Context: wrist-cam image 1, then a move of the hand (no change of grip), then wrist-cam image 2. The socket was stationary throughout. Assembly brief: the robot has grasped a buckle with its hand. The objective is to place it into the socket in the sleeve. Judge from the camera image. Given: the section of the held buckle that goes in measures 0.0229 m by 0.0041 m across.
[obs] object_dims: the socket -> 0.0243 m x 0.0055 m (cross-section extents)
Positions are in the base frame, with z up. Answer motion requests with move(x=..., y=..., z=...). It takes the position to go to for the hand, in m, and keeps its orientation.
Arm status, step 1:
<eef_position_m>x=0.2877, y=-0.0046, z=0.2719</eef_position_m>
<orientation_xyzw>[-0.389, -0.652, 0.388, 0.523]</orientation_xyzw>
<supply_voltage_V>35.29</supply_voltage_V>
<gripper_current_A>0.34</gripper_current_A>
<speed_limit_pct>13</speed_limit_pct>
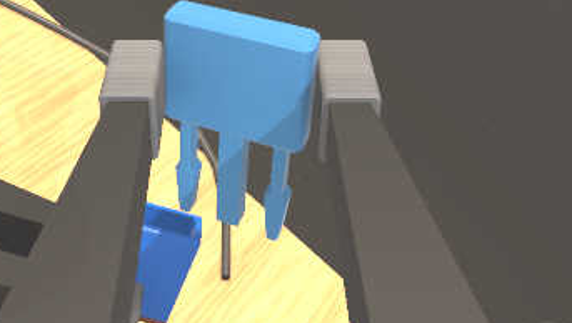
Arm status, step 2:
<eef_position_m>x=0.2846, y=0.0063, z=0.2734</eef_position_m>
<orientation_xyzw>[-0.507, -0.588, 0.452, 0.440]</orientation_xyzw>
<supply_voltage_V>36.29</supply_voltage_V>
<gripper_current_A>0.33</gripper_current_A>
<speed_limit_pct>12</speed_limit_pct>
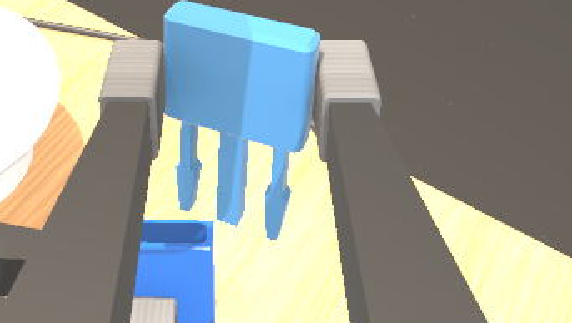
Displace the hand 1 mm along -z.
move(x=0.2846, y=0.0063, z=0.2724)

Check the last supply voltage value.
36.29 V

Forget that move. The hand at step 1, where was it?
x=0.2877, y=-0.0046, z=0.2719
